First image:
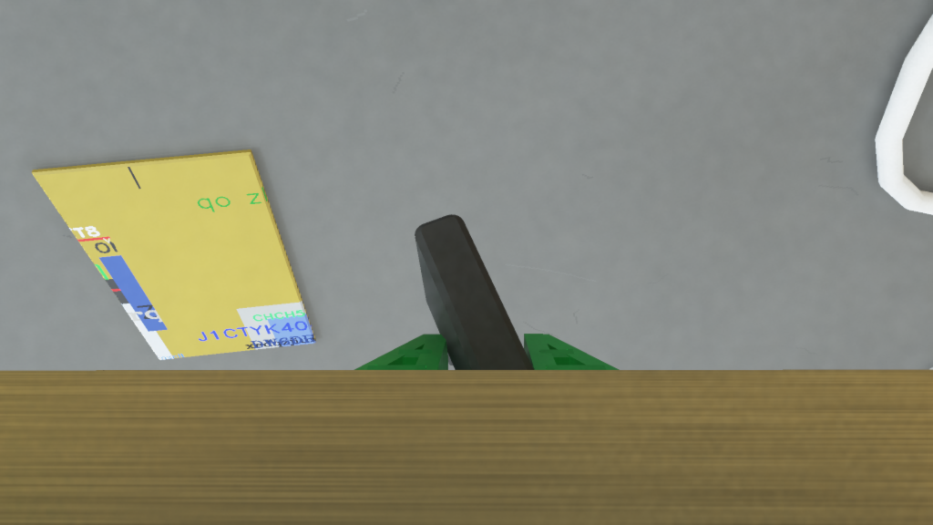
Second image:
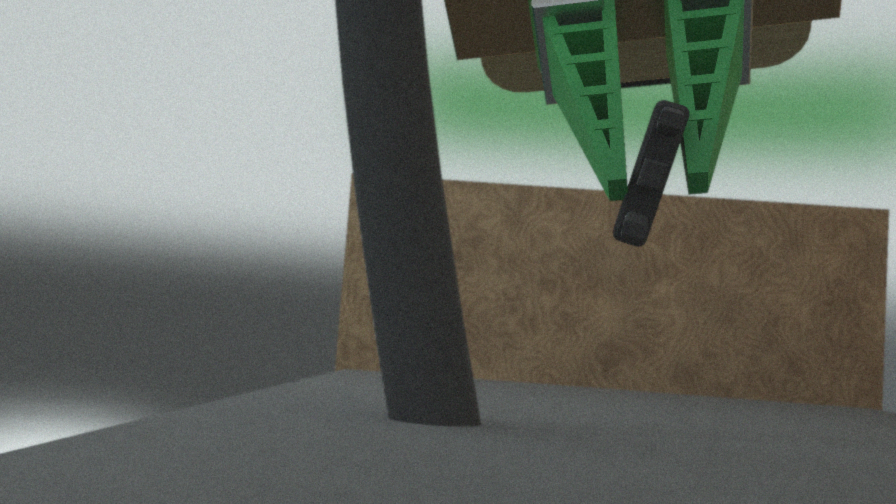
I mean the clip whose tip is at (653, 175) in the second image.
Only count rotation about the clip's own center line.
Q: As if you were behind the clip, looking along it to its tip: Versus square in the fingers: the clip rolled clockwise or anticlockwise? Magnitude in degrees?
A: 23° anticlockwise
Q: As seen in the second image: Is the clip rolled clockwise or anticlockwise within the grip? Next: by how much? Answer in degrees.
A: 23° clockwise
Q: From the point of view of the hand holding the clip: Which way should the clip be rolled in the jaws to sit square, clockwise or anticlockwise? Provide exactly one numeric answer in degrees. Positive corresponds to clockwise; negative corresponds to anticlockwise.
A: +23
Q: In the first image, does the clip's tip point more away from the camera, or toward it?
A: away
